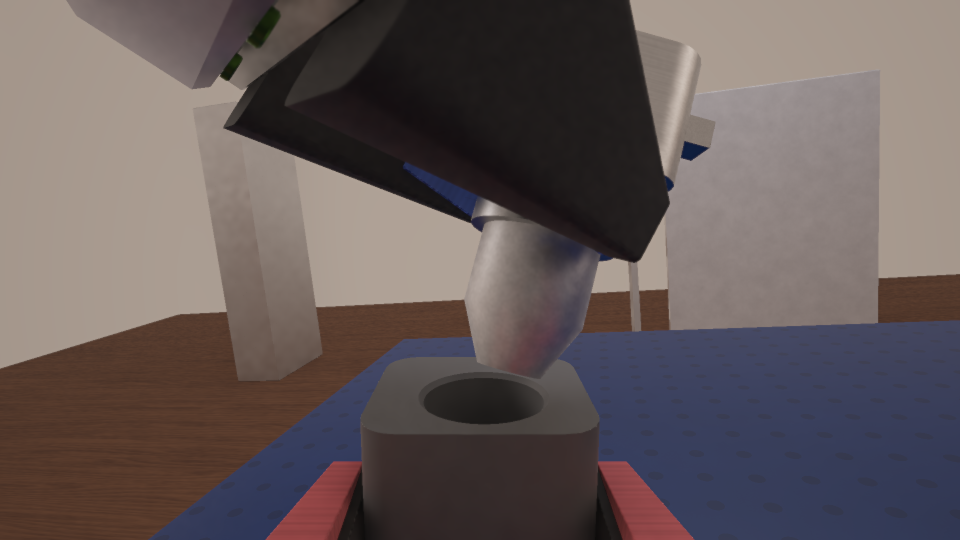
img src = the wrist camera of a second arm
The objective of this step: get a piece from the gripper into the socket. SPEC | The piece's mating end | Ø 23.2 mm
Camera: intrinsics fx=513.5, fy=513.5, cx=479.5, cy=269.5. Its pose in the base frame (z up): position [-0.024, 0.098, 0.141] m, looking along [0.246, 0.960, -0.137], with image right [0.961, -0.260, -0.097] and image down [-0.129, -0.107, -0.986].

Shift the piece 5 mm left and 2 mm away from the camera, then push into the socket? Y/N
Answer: No. Swing the piece's tail end 14° left and 17° towards the camera, pivoting on its tip. Then make that move, and slide it straight in.
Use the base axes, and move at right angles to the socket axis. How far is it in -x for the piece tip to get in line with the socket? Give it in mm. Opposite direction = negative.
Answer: 4
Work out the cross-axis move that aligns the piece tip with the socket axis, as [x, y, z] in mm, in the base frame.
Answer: [-3.8, 3.8, 0.5]
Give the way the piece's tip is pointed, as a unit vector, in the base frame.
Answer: [-0.40, -0.15, -0.90]
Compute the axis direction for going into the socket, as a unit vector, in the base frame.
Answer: [-0.09, 0.04, -1.00]
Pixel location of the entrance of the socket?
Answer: (483, 394)
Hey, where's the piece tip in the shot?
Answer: (508, 370)
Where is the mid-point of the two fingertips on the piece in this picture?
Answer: (549, 215)
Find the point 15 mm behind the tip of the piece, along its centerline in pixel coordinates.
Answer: (527, 293)
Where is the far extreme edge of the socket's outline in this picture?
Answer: (485, 373)
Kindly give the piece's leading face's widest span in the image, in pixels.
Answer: 65
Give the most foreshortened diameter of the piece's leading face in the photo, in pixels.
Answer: 3
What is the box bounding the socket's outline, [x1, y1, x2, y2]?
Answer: [423, 373, 544, 421]
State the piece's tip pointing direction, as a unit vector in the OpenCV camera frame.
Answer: [-0.26, 0.96, -0.12]
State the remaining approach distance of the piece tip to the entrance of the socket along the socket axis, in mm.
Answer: 6 mm
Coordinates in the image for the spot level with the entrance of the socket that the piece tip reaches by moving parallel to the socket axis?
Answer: (508, 400)
